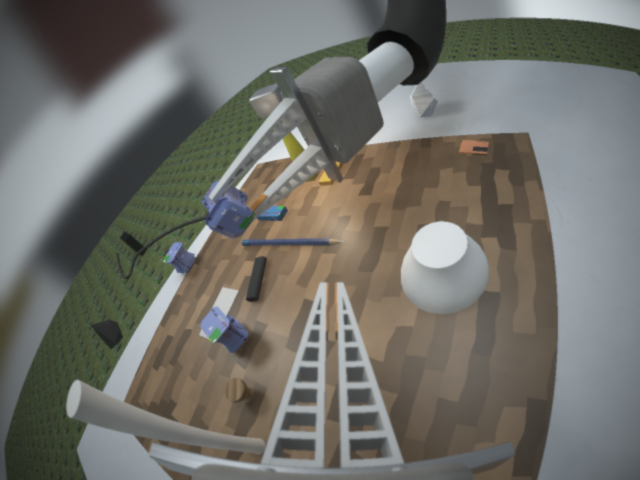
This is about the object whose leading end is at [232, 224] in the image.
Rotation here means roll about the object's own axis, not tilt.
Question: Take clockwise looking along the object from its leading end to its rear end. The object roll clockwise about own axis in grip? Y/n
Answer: No
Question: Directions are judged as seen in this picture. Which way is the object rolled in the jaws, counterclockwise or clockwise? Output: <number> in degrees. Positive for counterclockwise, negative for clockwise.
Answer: 19
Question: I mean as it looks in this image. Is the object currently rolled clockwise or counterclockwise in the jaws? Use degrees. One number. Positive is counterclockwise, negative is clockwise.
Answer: 19
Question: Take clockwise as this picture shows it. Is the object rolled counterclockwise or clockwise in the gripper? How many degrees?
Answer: Counterclockwise, 19°
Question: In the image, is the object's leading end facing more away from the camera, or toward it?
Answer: Toward
